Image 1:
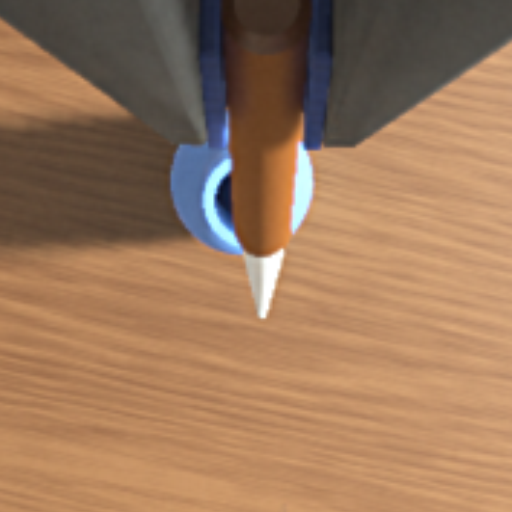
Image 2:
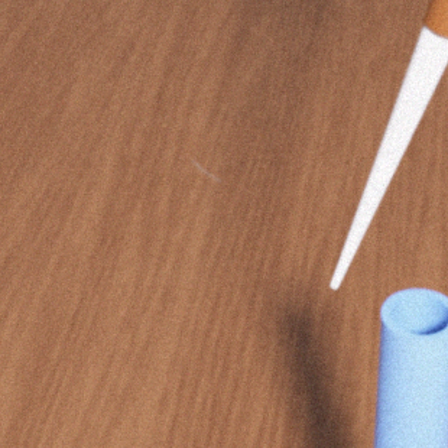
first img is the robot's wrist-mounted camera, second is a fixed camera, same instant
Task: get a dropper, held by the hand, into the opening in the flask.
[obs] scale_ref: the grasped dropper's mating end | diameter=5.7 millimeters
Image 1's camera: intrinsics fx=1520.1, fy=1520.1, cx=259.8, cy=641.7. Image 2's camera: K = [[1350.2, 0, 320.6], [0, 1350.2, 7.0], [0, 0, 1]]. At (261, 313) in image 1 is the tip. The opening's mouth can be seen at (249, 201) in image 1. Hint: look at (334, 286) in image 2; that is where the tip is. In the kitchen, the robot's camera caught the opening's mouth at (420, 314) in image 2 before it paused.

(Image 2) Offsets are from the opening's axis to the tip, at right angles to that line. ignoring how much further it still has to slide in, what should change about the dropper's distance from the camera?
make it farther
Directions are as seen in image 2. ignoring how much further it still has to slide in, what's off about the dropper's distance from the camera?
it's too close
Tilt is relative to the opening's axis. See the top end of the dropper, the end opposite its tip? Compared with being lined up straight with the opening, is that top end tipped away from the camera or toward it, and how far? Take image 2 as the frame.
Away from the camera, 5.1 degrees.
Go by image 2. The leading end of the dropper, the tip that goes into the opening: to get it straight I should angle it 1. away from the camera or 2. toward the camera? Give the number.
1
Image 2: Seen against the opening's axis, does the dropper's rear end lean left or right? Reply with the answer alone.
right
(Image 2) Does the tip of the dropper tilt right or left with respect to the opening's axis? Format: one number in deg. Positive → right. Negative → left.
-17.3
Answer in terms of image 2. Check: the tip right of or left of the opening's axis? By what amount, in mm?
15 mm left
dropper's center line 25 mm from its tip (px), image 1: (262, 277)
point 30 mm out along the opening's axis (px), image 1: (254, 214)
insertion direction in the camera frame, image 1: [-0.03, -0.33, 0.94]
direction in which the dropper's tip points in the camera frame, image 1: [0.00, -0.02, 1.00]
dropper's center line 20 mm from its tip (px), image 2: (374, 189)
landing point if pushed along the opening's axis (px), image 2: (332, 325)
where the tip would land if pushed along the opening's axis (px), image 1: (259, 306)
